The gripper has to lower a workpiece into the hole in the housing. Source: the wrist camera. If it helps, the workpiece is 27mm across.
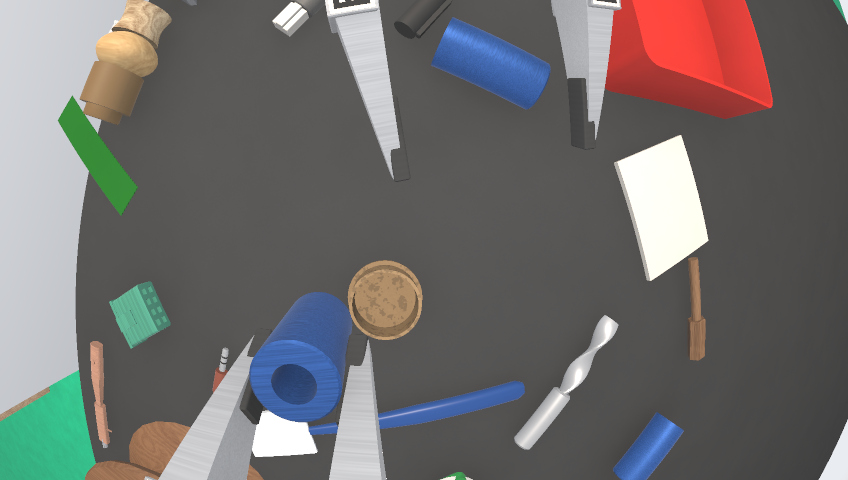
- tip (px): [320, 323]
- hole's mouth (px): [385, 305]
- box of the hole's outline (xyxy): [352, 272, 418, 336]
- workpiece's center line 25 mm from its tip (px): [309, 346]
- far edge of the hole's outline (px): [376, 335]
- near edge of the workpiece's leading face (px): [328, 293]
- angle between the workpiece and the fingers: 32°
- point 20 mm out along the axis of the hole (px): [385, 318]
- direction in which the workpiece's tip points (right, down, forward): [-0.13, -0.11, 0.99]

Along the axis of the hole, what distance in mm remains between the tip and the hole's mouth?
Hard to tell from nearly end-on: probably 7 to 24 mm. A look from the side would settle it.
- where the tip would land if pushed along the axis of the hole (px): [324, 316]
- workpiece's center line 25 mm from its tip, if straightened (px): [308, 343]
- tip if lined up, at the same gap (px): [385, 311]

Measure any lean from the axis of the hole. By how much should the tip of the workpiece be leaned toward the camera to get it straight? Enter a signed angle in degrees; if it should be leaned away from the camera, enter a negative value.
-2°

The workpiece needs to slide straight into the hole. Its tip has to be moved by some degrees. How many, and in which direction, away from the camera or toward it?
2 degrees, away from the camera.

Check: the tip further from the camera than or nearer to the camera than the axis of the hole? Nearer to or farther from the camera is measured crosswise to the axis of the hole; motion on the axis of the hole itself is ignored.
further

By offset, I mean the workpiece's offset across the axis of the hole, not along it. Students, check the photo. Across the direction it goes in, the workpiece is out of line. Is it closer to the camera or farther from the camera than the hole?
Farther
